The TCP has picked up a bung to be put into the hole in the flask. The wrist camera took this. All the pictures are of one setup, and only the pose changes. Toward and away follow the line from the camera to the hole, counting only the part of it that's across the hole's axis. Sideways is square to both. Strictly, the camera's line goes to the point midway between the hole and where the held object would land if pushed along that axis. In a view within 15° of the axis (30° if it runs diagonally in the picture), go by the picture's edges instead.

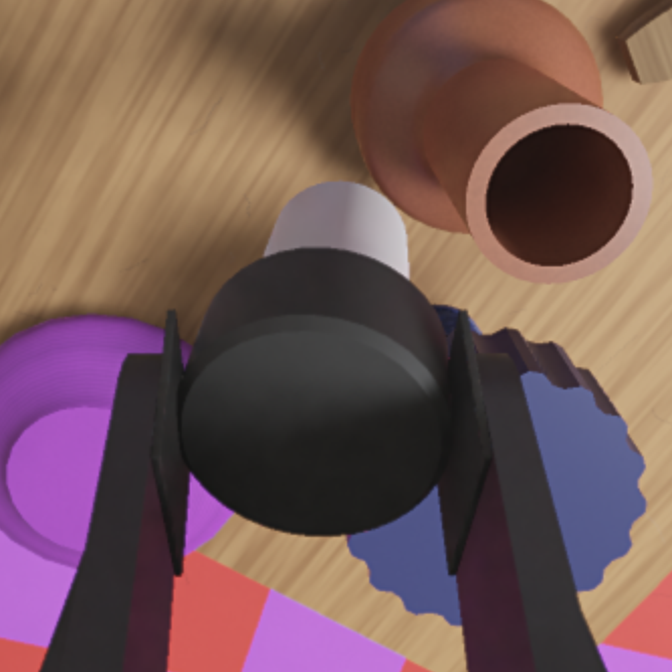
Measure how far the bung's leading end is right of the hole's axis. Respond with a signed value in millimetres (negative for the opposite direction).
-26.5
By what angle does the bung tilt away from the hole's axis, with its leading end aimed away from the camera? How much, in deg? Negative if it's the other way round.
-3.7
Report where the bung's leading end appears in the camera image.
[339, 242]
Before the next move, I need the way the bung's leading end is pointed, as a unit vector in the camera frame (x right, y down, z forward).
[0.11, -0.51, 0.85]
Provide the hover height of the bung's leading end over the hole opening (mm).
2.0 mm

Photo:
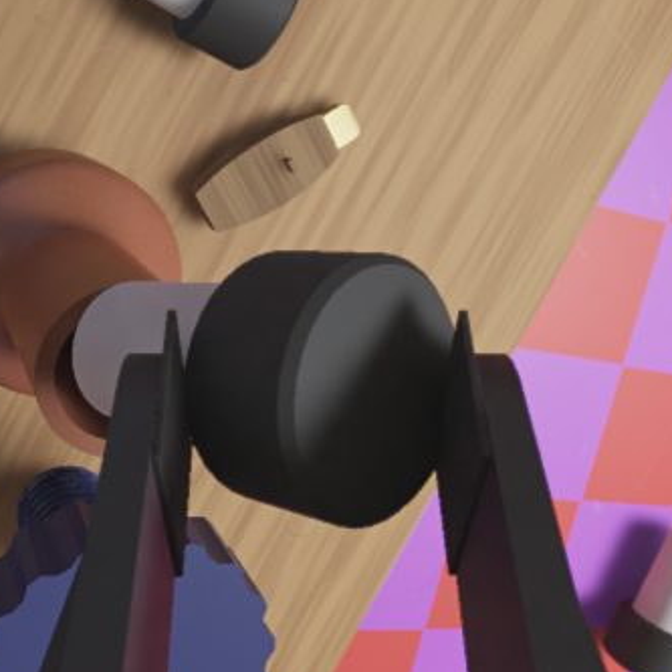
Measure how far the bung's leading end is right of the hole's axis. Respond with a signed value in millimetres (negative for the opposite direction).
-0.4
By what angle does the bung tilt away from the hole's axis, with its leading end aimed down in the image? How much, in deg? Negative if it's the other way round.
7.4
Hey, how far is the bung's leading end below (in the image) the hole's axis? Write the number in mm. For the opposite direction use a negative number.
-4.7
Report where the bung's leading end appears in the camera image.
[132, 350]
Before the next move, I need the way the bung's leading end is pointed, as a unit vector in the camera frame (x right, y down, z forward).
[-0.71, -0.07, 0.71]
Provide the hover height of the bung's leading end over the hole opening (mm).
5.2 mm

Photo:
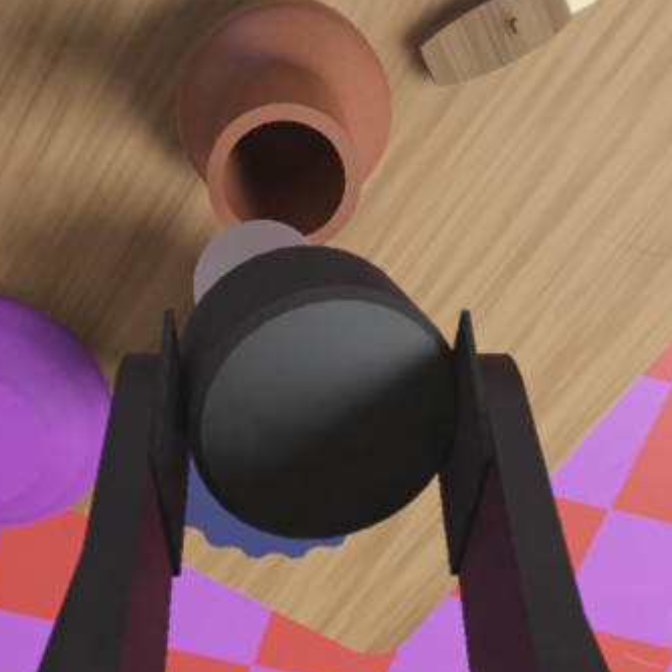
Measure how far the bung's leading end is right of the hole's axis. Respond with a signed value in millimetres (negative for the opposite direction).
-2.9
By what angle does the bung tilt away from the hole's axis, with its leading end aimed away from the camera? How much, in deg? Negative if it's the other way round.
2.8
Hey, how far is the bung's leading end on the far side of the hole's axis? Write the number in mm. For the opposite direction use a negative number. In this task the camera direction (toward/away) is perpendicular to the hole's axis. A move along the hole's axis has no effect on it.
6.7
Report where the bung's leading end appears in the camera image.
[258, 283]
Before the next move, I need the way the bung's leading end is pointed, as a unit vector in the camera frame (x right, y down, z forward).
[-0.20, -0.34, 0.92]
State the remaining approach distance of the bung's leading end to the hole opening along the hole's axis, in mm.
Can't tell exactly when looking along the axis: roughly 20 to 35 mm. A side view would help.

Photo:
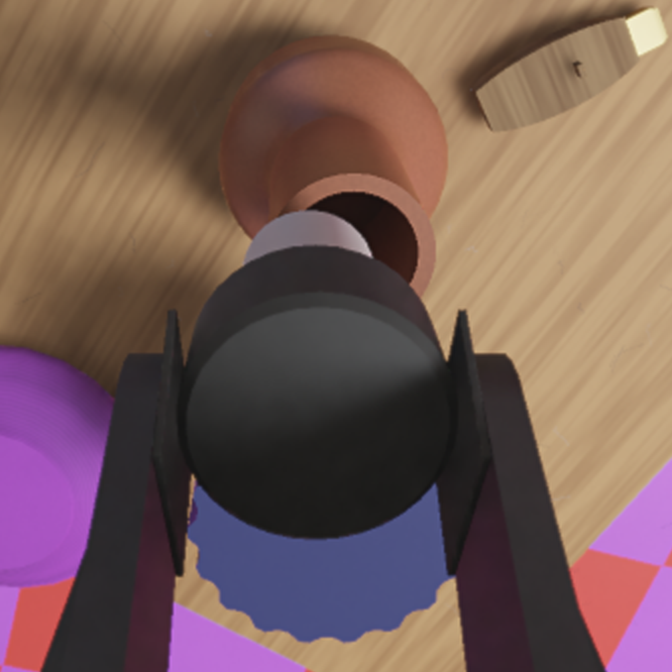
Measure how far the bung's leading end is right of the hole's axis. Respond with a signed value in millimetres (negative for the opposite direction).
-6.0
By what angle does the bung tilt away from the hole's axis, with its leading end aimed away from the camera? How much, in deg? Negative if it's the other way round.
0.0
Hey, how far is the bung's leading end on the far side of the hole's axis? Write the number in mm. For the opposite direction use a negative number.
-1.9
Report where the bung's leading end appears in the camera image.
[308, 273]
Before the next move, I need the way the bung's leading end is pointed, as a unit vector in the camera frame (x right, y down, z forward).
[-0.01, -0.39, 0.92]
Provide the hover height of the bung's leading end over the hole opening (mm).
9.5 mm

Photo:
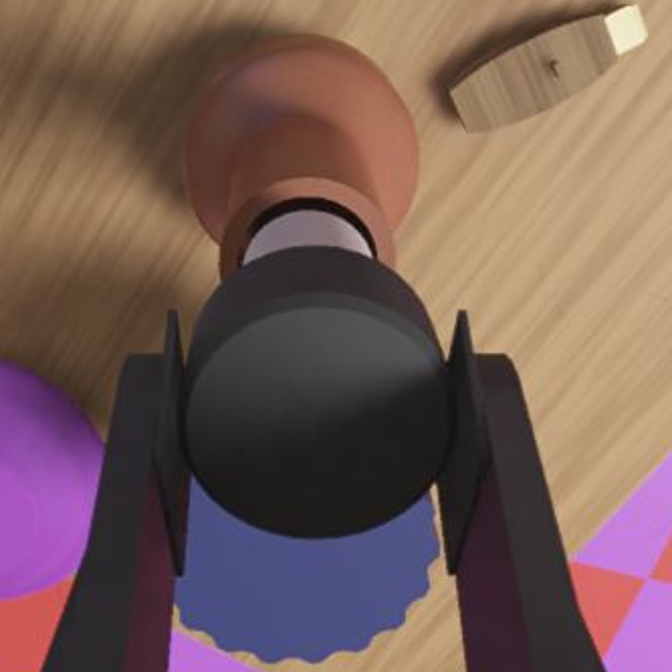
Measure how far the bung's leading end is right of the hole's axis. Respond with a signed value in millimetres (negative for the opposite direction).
0.0
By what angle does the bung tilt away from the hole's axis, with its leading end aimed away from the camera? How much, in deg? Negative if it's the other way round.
0.0
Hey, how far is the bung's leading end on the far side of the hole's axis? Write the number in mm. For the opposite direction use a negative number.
0.0
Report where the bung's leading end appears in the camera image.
[308, 273]
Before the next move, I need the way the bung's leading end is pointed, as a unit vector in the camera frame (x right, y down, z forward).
[-0.01, -0.39, 0.92]
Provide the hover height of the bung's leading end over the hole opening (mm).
3.3 mm

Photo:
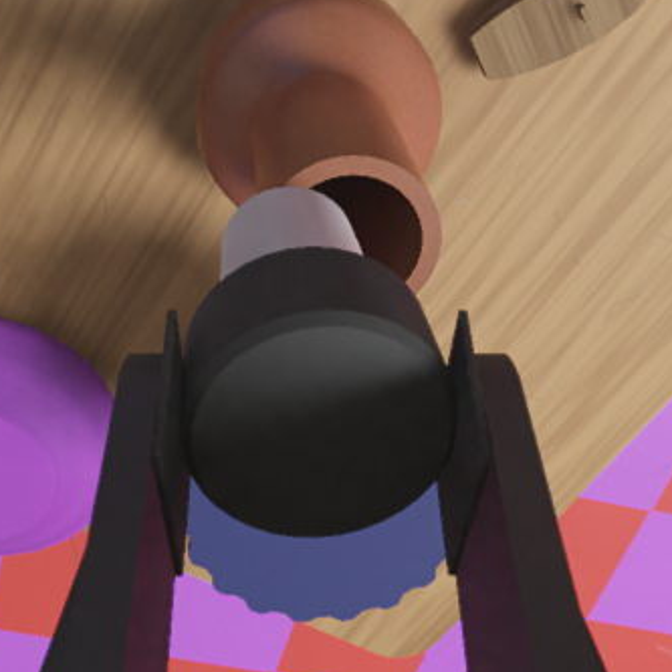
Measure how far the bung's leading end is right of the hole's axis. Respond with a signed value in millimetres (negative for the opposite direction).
-7.9
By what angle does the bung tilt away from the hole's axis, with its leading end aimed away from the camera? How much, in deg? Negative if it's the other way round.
-1.4
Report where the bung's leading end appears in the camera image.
[287, 248]
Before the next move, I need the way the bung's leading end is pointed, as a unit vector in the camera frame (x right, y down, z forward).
[-0.08, -0.49, 0.87]
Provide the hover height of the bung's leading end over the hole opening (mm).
0.5 mm

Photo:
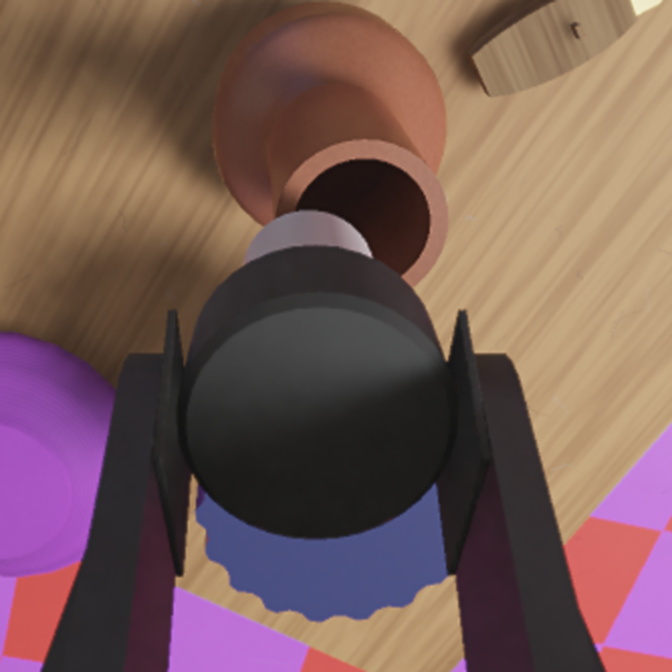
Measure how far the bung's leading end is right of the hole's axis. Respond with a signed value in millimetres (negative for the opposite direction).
-8.3
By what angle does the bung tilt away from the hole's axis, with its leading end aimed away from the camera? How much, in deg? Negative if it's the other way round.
1.8
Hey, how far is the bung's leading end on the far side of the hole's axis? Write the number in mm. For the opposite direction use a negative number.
1.9
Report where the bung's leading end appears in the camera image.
[308, 273]
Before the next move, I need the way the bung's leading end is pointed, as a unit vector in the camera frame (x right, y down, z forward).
[-0.01, -0.39, 0.92]
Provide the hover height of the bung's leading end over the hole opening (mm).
7.2 mm

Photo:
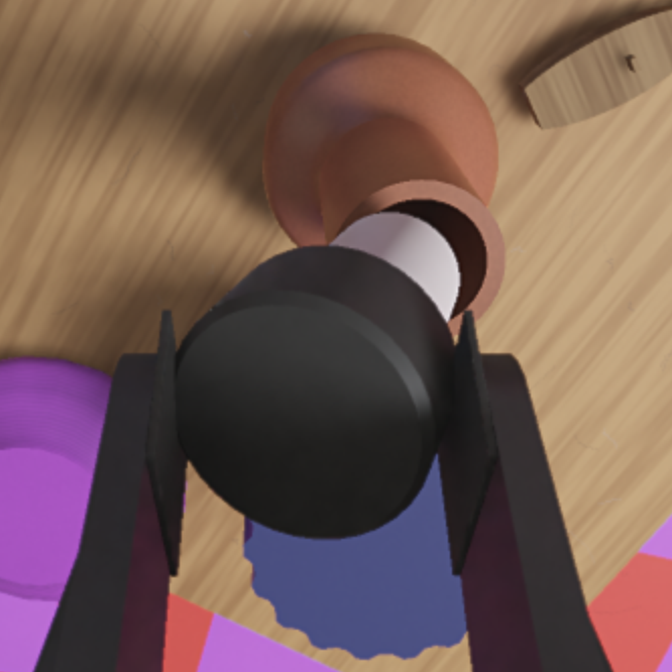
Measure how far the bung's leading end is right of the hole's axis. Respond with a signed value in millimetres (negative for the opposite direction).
-3.5
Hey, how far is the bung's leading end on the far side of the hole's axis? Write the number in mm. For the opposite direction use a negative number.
-2.1
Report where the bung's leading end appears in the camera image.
[392, 276]
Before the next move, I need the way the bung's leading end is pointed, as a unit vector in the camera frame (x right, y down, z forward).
[0.32, -0.37, 0.87]
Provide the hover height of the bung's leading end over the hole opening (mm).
5.9 mm
